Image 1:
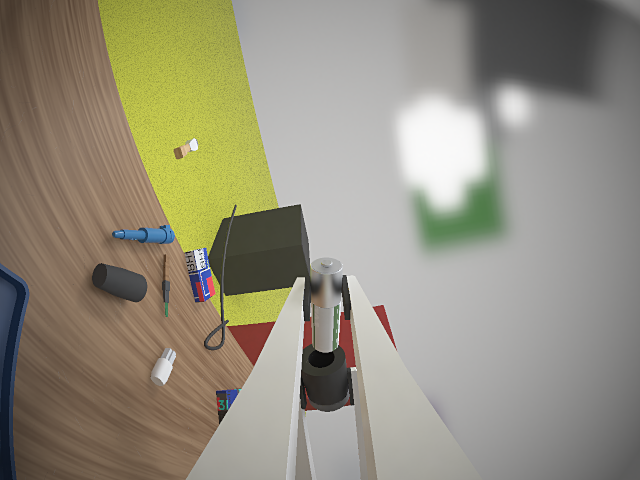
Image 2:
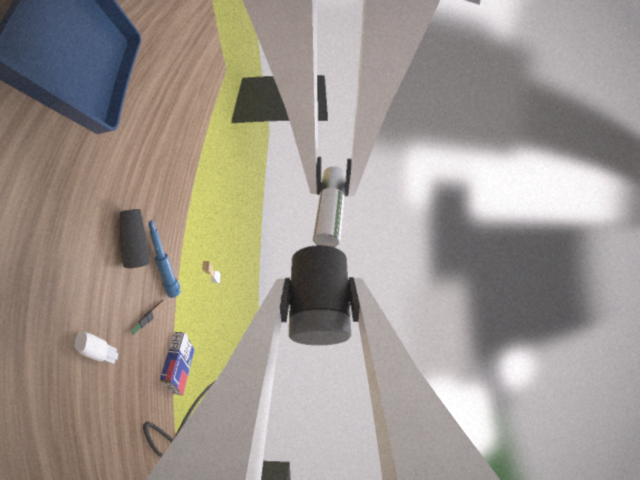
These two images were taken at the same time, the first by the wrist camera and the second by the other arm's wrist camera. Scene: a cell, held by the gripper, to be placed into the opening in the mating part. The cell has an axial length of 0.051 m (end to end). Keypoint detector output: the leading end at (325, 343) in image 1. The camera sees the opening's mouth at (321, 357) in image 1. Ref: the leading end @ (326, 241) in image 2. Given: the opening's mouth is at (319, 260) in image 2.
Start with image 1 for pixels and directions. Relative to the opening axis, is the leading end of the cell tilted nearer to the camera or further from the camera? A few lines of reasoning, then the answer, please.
Leading end at (325, 343)
50 mm back along its center line: (326, 264)
If it were straight, that would be at (311, 263)
The difference has a component of 3.0 px nearer to the camera
At about 1.08 px/mm, that's 3.0 / 1.08 = 2.8 mm
Its back end leans asin(2.8 / 50) = 3° that way, so its leading end points further from the camera
So: Further

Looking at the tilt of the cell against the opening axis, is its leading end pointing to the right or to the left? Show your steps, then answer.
Leading end at (325, 343)
50 mm back along its center line: (326, 264)
If it were straight, that would be at (311, 263)
The difference has a component of 14.0 px to the right
At about 2.26 px/mm, that's 14.0 / 2.26 = 6.2 mm
Its back end leans asin(6.2 / 50) = 7° that way, so its leading end points to the left
So: Left
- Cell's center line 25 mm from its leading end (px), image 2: (330, 204)
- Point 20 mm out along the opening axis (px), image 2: (318, 228)
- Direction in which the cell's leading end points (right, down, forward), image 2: [-0.12, 0.84, -0.53]
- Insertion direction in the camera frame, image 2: [0.01, 0.82, -0.57]
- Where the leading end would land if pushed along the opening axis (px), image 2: (326, 260)
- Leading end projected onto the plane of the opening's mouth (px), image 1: (327, 356)

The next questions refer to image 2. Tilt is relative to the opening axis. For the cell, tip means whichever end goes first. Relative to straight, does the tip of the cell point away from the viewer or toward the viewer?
away

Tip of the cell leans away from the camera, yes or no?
Yes
